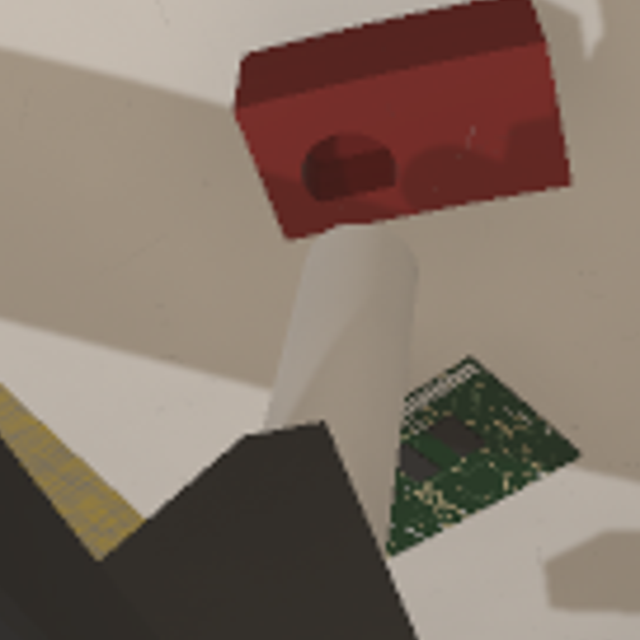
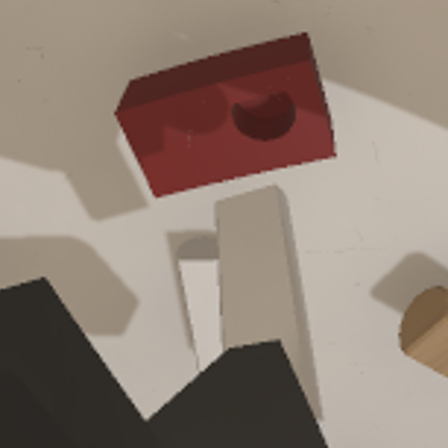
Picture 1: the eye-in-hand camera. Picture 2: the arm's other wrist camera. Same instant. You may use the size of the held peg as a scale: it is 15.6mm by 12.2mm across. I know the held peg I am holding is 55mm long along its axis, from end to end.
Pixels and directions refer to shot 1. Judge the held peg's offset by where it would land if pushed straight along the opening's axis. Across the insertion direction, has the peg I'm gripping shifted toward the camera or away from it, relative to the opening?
It has shifted toward the camera.

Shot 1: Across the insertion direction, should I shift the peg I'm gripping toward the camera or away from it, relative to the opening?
I should shift it away from the camera.

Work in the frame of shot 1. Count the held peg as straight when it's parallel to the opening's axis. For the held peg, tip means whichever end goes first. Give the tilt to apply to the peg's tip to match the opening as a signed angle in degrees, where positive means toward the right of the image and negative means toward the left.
-6.2°

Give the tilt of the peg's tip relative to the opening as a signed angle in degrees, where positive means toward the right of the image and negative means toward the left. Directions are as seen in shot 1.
+6.2°

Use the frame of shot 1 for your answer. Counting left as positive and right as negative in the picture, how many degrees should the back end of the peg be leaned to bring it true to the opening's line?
-6.2°

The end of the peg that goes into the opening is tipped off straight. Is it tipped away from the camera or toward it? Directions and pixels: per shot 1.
away

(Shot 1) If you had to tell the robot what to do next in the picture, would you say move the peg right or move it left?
I'd say move it left.

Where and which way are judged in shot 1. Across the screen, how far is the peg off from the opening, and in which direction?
1.8 mm to the right

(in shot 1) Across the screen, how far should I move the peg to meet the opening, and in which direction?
1.8 mm to the left
